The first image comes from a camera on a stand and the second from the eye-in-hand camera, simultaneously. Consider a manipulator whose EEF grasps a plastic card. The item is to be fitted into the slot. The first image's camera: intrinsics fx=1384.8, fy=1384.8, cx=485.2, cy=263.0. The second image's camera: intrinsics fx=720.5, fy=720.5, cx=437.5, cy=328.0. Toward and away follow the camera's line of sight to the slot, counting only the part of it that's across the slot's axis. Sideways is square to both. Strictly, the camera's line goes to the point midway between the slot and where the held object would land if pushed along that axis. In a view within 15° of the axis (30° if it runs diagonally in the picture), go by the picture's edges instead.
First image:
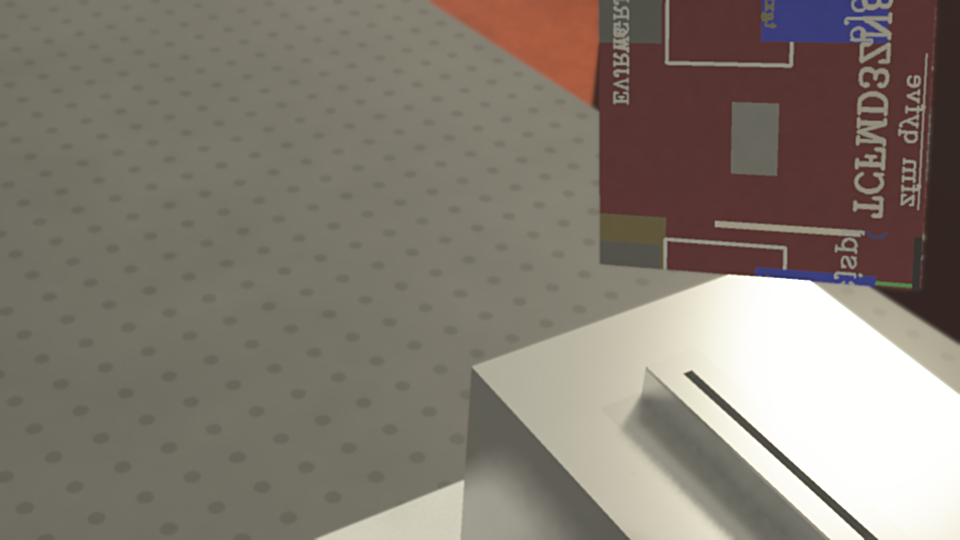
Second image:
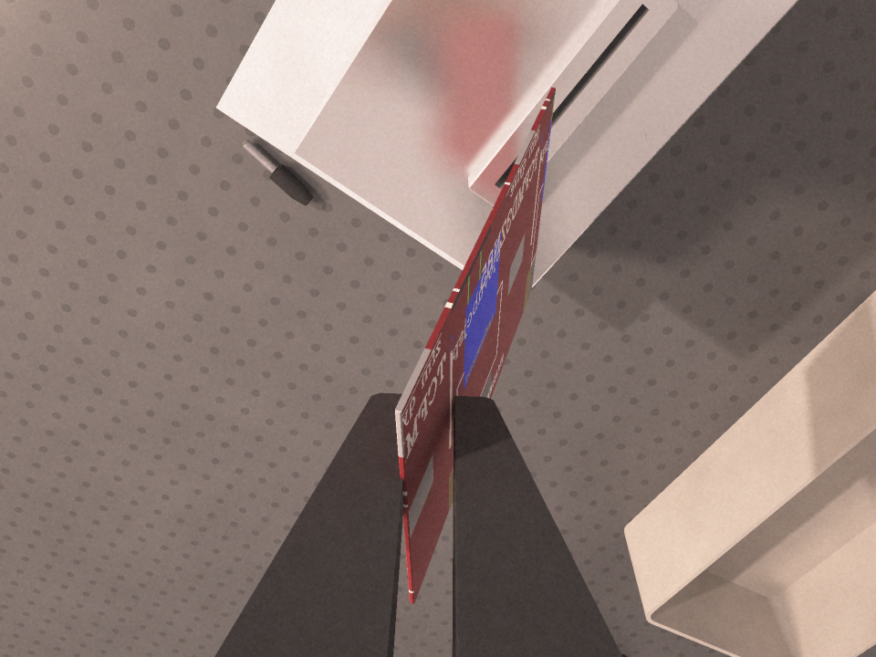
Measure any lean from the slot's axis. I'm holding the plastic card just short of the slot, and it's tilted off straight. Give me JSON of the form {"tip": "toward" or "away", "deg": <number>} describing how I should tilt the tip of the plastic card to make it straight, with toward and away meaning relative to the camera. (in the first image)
{"tip": "away", "deg": 19.3}

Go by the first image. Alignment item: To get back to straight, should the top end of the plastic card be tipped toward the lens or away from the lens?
The top end should be tipped 19.3° toward the lens.

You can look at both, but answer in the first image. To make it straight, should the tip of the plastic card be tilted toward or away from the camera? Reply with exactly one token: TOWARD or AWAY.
AWAY

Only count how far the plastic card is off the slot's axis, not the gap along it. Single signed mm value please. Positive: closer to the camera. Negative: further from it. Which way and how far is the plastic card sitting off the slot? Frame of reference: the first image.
-9.6

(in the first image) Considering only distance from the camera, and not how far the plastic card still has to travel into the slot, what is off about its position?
It is too far from the camera

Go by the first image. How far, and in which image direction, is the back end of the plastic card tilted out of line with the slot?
10.4° to the left

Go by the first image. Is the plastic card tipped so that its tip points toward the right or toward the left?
Its tip points toward the right.

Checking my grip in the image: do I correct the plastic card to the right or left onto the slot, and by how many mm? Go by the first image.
Right, 12.5 mm
